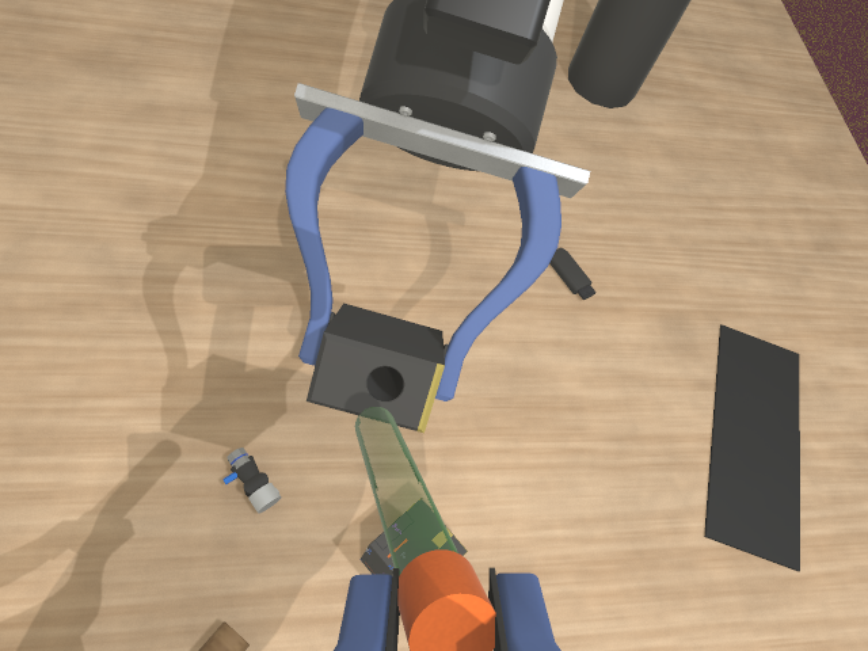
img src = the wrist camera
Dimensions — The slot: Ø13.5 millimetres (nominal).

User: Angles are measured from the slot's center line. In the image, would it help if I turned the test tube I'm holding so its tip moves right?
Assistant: Yes

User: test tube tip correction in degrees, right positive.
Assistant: 11

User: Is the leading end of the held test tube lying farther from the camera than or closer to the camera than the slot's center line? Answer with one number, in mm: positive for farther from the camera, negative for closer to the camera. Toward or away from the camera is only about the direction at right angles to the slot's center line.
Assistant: +2

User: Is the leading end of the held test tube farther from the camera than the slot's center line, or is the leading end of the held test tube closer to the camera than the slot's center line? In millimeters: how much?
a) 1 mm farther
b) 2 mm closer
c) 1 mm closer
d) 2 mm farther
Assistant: d

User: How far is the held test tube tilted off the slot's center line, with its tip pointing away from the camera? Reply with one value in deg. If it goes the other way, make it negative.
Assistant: +5
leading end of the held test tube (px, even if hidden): (374, 424)
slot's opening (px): (385, 384)
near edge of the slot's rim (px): (388, 367)
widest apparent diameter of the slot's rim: 37 px
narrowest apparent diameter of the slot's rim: 35 px
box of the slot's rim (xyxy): [366, 366, 403, 401]
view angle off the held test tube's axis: 21 degrees
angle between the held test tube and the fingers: 12 degrees
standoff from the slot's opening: 34 mm
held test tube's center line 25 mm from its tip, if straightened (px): (366, 459)
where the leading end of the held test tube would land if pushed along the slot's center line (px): (382, 389)
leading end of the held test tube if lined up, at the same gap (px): (377, 418)
